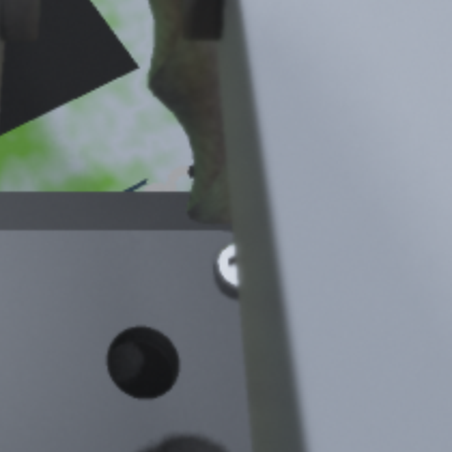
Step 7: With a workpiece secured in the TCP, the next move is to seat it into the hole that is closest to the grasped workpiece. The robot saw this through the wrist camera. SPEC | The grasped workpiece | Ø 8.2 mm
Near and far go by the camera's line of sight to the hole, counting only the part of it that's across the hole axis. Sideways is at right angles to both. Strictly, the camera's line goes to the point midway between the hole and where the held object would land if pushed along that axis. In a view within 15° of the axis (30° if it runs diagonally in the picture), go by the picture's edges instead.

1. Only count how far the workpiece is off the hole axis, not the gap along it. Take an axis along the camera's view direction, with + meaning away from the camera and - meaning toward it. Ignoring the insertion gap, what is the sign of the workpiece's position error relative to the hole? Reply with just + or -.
+
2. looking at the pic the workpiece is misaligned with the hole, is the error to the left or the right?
to the right
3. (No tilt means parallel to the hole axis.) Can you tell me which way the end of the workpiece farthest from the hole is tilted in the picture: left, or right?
Left
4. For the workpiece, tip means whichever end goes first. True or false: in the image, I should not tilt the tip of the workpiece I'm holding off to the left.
False
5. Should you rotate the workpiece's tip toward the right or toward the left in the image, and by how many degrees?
Toward the left, 21.0°
